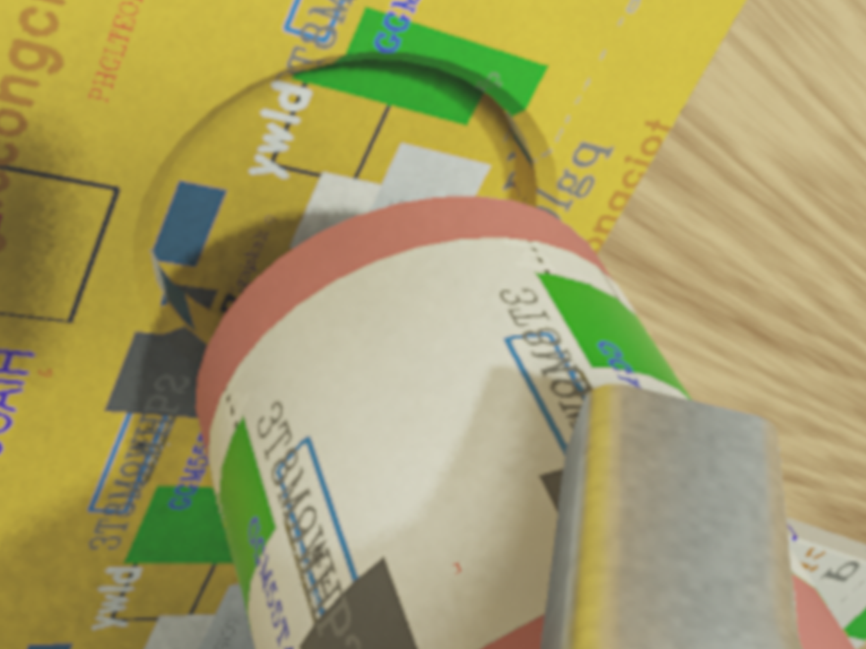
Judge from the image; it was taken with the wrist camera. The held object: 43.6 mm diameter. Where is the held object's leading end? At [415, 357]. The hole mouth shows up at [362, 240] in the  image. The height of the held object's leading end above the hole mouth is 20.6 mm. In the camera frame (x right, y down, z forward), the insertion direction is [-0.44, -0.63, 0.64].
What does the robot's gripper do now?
It's lined up and straight, so guide it straight in.
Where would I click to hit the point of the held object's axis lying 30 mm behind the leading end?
[515, 581]
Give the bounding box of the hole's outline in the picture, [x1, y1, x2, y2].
[155, 69, 542, 384]
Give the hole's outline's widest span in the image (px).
397 px
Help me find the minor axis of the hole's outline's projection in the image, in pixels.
304 px
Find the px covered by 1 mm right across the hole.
8.9
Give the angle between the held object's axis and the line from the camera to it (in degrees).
46 deg
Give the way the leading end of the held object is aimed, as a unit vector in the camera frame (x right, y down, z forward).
[-0.44, -0.63, 0.64]
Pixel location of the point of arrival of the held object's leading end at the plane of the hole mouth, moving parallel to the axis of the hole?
[362, 240]
